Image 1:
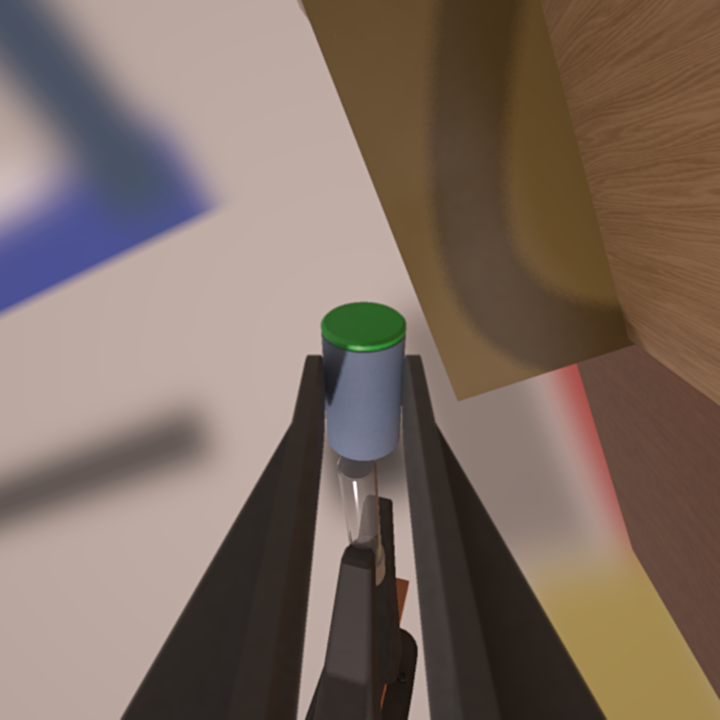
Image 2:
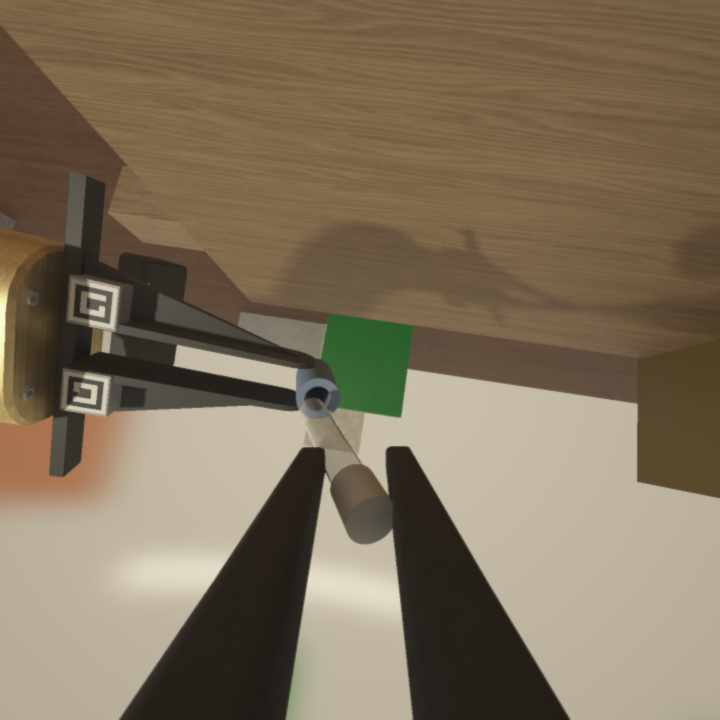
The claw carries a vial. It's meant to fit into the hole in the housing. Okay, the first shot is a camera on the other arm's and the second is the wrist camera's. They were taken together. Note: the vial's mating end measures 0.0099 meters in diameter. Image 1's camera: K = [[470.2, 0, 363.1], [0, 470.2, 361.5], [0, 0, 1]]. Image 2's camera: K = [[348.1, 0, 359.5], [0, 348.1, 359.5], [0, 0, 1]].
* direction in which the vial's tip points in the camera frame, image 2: [-0.33, -0.25, 0.91]
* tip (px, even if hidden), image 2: (311, 409)

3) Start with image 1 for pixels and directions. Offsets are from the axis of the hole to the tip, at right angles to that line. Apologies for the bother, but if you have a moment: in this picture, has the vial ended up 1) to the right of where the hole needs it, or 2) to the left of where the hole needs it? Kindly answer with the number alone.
2

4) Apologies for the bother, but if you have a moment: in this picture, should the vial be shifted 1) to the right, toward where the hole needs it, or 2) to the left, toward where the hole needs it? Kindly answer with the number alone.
1
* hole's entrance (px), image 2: (318, 399)
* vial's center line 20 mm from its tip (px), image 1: (360, 504)
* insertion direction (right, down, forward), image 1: [0.00, -0.82, -0.58]

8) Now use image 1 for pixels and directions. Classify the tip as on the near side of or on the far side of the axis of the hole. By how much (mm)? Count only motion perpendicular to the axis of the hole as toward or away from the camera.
3 mm to the near side
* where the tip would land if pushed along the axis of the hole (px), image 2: (310, 401)
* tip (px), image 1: (356, 463)
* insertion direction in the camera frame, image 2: [-0.18, -0.26, 0.95]
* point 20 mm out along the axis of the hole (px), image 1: (363, 487)

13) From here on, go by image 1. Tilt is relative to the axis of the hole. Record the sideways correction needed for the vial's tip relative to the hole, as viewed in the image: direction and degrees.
Right, 3°
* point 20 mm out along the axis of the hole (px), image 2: (321, 420)

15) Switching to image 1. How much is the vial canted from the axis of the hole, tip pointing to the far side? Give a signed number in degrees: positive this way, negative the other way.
-9
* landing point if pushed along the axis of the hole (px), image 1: (356, 441)
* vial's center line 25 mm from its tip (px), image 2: (327, 438)
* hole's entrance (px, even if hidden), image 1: (363, 433)
